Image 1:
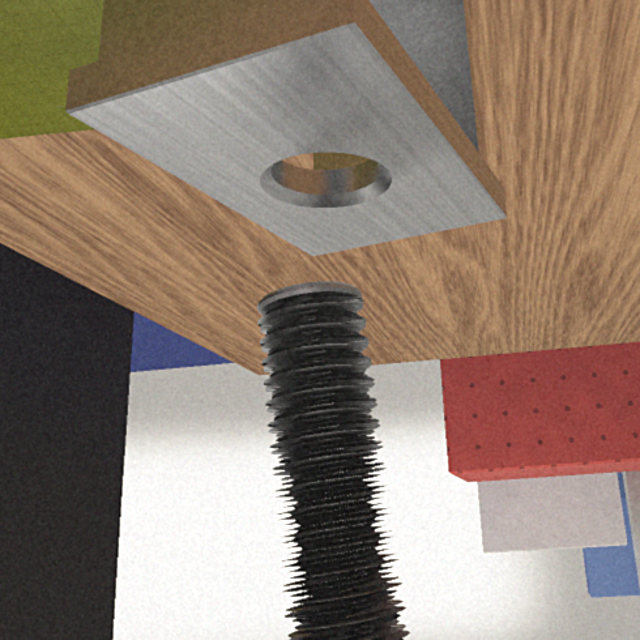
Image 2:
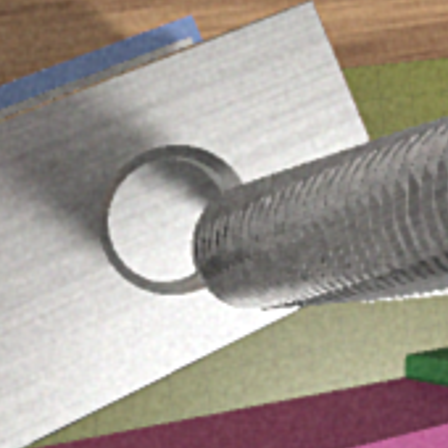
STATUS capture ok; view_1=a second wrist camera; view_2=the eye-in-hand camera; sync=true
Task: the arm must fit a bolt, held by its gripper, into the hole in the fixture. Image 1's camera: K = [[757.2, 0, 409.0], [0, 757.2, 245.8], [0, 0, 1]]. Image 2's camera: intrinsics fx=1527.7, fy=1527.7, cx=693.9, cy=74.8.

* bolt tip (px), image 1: [309, 297]
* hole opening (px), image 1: [326, 182]
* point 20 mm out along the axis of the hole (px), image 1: [329, 285]
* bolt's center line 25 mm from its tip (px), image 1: [325, 434]
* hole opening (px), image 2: [177, 219]
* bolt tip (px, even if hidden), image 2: [253, 247]
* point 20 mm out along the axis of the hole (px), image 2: [212, 221]
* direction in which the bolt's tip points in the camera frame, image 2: [-0.54, 0.16, 0.82]
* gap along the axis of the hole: 20 mm
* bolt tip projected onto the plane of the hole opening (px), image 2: [215, 243]
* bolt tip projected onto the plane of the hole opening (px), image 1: [308, 196]
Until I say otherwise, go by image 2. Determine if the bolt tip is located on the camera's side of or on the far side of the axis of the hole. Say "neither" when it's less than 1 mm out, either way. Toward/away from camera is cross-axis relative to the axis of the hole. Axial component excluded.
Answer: far side
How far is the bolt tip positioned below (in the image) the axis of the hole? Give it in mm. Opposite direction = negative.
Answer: 3
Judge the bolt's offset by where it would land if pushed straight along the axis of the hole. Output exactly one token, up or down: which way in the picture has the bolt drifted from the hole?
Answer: down
